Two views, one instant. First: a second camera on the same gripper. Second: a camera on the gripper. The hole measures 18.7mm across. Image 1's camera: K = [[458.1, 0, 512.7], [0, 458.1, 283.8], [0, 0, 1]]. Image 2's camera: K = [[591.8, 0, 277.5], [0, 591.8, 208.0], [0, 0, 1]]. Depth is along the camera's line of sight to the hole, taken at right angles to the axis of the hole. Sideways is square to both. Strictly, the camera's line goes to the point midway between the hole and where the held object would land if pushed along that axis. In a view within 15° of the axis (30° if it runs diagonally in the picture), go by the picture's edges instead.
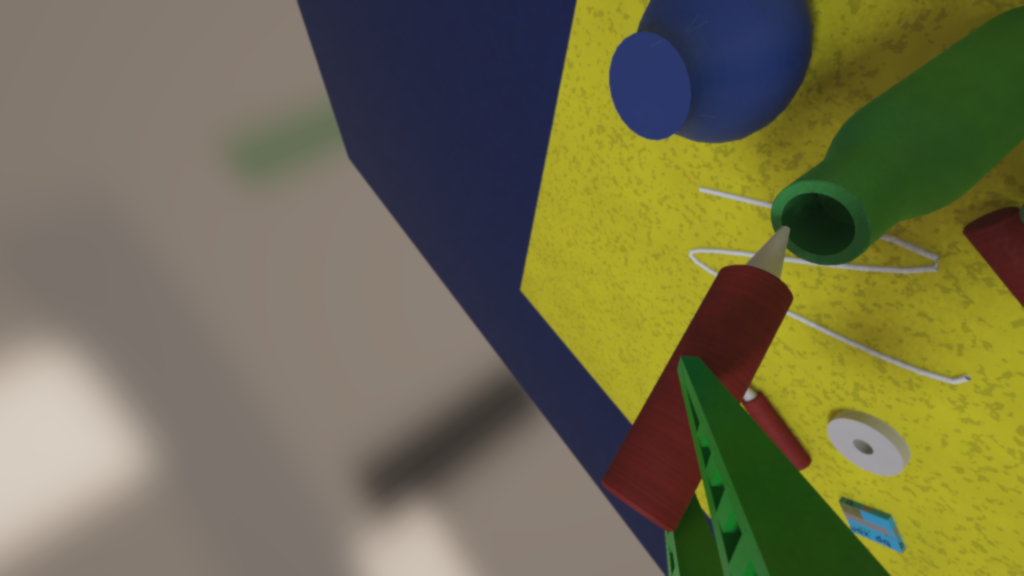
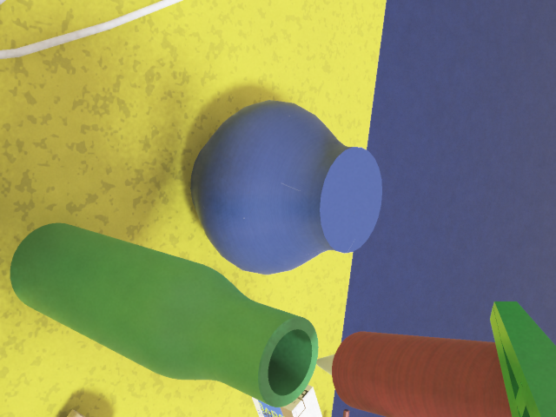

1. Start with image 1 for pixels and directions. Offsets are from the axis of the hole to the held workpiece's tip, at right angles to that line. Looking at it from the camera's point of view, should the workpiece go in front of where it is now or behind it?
front

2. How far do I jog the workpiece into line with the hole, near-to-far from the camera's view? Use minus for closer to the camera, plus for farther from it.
-1.7 mm

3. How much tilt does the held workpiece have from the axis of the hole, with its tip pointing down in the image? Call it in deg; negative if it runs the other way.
-20

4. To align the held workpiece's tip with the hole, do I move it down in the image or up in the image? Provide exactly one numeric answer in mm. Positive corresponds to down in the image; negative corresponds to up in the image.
4.1

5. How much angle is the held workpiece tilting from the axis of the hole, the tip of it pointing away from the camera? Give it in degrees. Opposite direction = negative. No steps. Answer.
-13

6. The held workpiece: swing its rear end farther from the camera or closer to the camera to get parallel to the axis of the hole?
Closer

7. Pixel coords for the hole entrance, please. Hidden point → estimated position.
x=816, y=224

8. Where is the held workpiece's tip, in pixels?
x=785, y=228

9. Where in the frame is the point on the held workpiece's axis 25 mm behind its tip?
x=744, y=304

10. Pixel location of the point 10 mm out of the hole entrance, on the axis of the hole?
x=794, y=242

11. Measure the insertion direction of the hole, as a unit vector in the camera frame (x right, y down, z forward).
[0.80, -0.50, 0.34]

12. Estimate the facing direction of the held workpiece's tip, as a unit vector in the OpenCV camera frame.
[0.55, -0.81, 0.21]

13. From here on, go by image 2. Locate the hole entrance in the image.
x=290, y=362

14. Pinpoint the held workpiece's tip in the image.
x=319, y=362

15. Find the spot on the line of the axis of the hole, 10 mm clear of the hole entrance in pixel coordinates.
x=319, y=373

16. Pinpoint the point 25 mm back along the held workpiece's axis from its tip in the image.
x=377, y=372

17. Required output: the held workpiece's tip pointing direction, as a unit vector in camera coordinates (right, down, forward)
[-0.49, 0.13, 0.86]

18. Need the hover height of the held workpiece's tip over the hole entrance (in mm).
6.7

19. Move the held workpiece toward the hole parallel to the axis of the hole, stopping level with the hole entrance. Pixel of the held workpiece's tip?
x=301, y=355

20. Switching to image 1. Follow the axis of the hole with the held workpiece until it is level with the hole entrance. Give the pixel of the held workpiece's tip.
x=800, y=217

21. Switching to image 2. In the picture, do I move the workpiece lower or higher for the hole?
Move it lower in the picture.

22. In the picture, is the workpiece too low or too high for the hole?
It's too high in the picture.
